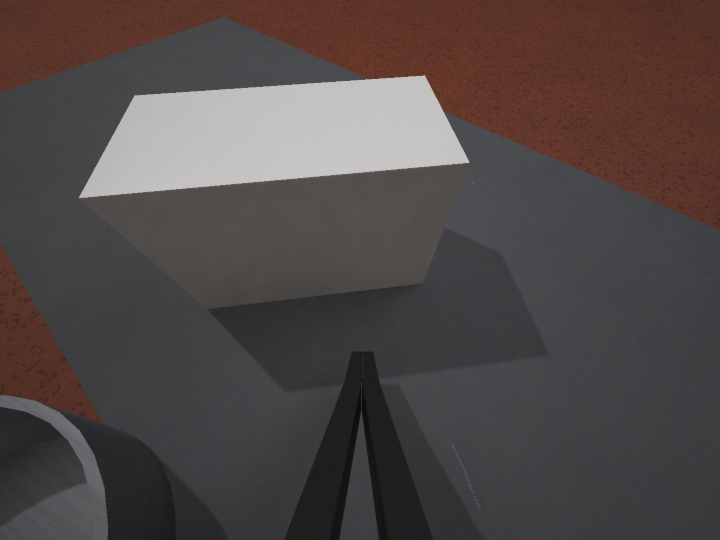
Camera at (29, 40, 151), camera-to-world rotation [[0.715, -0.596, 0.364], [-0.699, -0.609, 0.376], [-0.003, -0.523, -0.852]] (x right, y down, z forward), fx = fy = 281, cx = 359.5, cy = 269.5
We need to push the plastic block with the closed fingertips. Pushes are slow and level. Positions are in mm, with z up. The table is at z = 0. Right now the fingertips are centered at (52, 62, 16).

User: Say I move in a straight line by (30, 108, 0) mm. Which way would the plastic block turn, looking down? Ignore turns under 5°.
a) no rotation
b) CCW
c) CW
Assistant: c

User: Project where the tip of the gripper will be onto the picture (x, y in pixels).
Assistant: (279, 209)

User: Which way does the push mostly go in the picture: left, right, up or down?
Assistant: up

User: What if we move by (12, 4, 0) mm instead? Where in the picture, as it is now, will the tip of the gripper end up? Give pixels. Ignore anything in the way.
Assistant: (374, 340)
